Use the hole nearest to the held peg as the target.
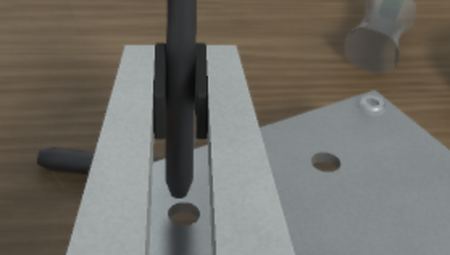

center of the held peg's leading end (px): [178, 193]
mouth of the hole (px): [183, 213]
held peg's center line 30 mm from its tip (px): [181, 55]
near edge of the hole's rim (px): [183, 225]
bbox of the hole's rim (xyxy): [167, 202, 200, 225]
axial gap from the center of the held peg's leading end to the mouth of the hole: 3 mm
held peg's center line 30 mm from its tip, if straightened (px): [181, 60]
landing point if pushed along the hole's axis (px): [178, 204]
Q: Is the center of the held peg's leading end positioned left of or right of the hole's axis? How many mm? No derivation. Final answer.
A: left, 1 mm
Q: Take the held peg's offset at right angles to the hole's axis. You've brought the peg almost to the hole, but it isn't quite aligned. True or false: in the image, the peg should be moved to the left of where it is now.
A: False
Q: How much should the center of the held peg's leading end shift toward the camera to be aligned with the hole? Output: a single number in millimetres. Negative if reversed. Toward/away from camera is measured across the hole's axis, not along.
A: 2
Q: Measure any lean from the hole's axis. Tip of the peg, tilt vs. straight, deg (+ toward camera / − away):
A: 4°
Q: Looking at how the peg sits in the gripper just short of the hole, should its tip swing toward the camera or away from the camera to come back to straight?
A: Its tip should swing 4° away from the camera.
